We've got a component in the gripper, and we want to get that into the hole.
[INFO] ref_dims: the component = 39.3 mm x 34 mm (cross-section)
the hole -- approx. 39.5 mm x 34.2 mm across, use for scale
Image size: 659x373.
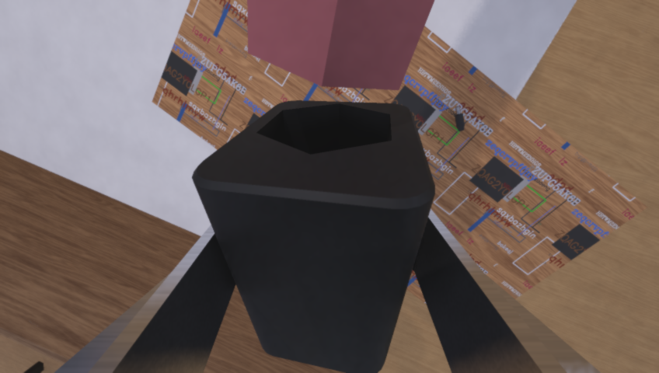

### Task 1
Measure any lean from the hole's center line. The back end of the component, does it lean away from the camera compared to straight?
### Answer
No

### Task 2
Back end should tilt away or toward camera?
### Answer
away

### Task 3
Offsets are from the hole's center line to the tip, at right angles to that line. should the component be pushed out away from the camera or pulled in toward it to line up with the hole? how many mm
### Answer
pulled in toward the camera, 2.2 mm

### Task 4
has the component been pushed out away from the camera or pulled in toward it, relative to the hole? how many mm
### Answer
pushed out away from the camera, 2.2 mm

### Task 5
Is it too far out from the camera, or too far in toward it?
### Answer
Too far out from the camera, 2.2 mm.

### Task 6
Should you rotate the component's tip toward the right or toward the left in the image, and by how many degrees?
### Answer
Toward the right, 13.0°

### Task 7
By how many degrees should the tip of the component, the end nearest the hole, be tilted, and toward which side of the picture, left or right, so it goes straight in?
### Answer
13.0° to the right
